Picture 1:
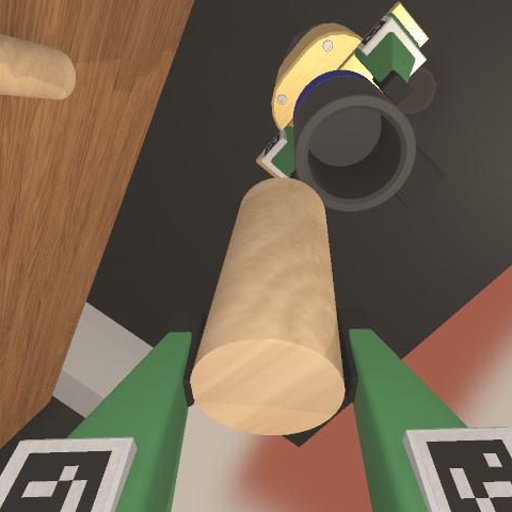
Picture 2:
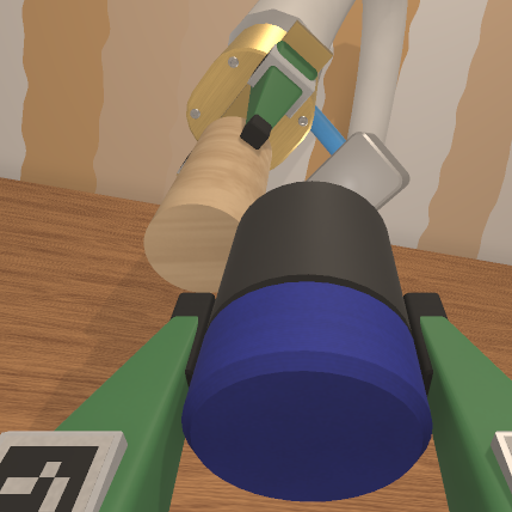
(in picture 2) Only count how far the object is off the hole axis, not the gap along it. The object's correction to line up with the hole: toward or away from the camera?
Toward
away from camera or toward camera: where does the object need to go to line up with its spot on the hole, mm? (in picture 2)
toward camera, 12 mm
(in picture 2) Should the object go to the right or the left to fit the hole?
It should go to the right.
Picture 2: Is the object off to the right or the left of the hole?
It's off to the left.
